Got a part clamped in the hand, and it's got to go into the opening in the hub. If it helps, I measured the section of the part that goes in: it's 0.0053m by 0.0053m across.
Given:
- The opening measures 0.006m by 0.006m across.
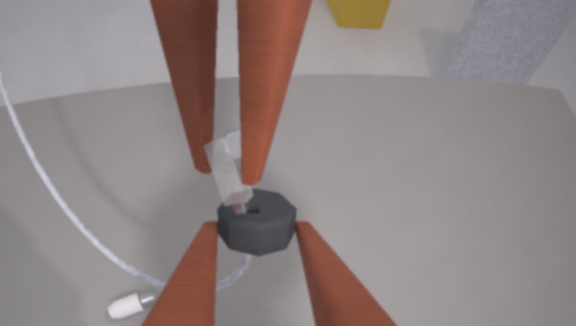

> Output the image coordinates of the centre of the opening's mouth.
x=252, y=209

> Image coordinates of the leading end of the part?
x=242, y=210

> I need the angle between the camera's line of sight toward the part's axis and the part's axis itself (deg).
69

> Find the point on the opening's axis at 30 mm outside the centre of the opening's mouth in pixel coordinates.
x=253, y=148

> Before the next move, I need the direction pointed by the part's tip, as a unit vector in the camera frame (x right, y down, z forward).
[0.31, 0.87, 0.38]

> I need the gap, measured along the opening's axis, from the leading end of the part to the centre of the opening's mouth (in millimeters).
3.6

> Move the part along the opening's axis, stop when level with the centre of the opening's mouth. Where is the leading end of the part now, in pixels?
x=242, y=217

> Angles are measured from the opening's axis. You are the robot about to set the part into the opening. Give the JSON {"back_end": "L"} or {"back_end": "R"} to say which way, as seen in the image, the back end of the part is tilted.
{"back_end": "L"}

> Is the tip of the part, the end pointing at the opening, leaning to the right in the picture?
Yes

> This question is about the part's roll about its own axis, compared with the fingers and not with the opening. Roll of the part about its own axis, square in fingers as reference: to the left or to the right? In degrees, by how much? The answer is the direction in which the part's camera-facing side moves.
Can't tell exactly from this view: somewhere between 32° left and 20° right. A closer look or another angle would help.

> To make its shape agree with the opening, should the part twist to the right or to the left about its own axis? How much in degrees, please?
Can't tell exactly from this view: probably between 3° right and 55° right. I'd look again from closer, or from another side.

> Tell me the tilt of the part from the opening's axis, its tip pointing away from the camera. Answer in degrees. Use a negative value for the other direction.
-9

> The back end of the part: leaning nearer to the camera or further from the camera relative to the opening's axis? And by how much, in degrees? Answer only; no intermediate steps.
9° further

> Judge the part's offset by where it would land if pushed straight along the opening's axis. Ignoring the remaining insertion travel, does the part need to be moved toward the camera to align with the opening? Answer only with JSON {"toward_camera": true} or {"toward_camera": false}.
{"toward_camera": false}

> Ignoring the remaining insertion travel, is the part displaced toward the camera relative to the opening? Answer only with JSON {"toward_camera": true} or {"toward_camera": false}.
{"toward_camera": true}
